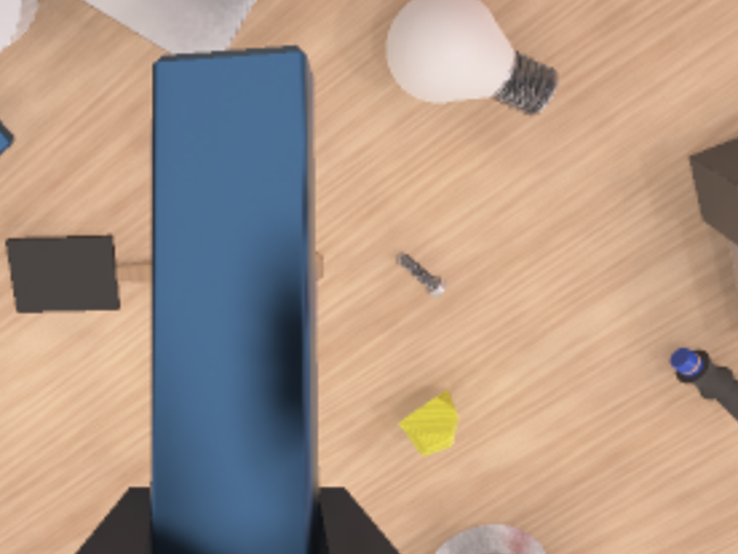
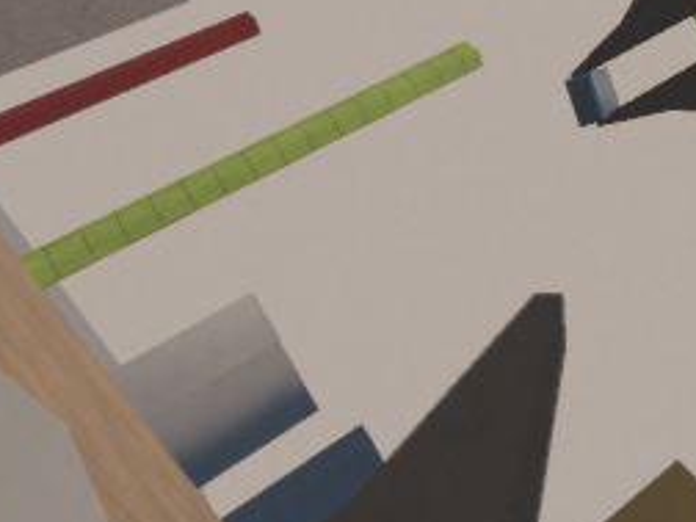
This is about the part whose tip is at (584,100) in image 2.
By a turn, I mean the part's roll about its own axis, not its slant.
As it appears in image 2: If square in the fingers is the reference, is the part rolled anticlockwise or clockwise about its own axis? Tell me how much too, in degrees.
Clockwise, 11 deg
